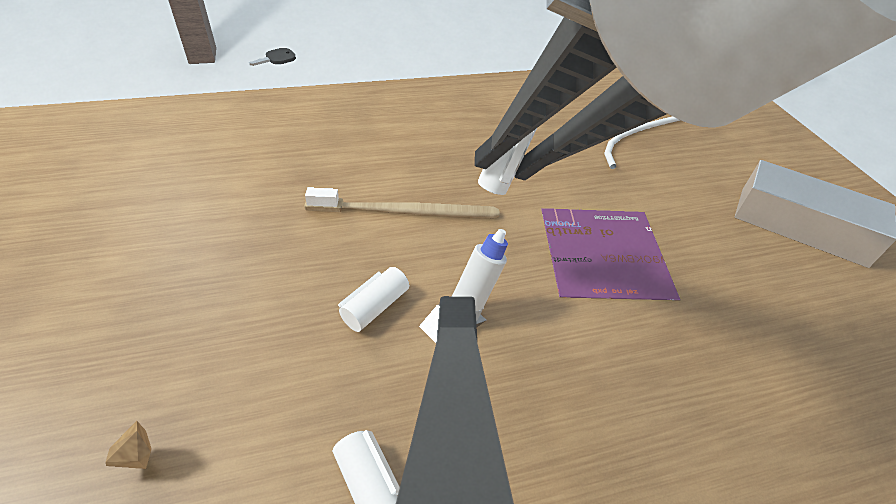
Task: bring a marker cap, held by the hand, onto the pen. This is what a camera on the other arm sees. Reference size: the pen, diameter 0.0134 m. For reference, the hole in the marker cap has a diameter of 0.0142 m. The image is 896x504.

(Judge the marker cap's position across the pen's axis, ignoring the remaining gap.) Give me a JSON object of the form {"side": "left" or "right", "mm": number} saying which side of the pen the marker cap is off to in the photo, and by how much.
{"side": "left", "mm": 15.6}

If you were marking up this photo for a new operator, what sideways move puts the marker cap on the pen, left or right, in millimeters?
Right, 15.6 mm

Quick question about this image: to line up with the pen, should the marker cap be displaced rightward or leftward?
It should be displaced rightward.

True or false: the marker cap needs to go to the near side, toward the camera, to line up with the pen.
True

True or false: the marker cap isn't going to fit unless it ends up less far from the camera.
True
